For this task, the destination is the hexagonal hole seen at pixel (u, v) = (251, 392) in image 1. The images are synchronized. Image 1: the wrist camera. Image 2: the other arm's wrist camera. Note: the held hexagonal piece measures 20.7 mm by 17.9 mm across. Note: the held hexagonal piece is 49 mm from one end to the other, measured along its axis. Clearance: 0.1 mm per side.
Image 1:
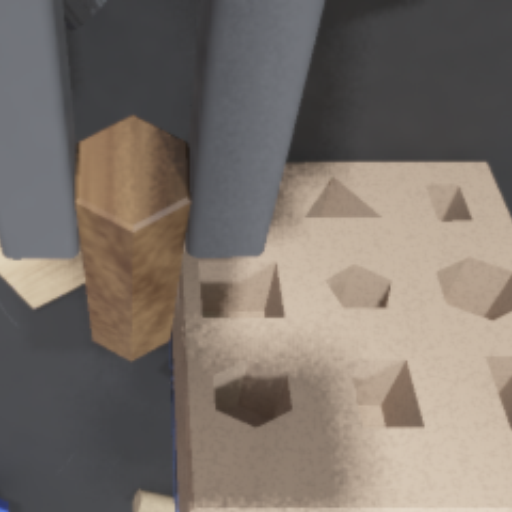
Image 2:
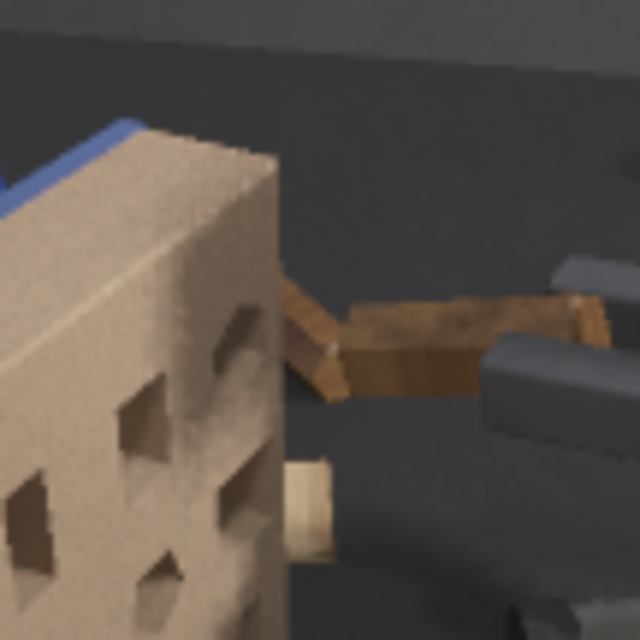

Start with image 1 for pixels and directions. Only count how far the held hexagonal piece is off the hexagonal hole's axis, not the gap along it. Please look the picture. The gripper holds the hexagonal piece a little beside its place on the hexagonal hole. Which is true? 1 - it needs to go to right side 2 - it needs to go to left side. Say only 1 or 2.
1

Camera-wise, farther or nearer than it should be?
Farther

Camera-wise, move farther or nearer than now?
Nearer

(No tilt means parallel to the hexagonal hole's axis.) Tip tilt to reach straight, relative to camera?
18.2° toward the camera.

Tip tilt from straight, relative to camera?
18.2° away from the camera.

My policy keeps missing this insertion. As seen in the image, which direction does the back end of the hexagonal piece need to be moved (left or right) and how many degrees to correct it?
Left, 3.1 degrees
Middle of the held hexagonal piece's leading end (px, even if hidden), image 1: [131, 320]
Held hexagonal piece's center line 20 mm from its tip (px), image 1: [131, 273]
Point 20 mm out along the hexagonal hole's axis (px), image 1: [267, 331]
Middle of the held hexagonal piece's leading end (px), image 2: [362, 352]
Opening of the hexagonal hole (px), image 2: [240, 353]
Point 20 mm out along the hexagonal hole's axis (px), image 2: [335, 380]
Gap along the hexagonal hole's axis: 10.8 mm
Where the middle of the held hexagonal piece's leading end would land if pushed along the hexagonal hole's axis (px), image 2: [315, 339]
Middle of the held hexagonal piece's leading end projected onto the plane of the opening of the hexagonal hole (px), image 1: [131, 353]
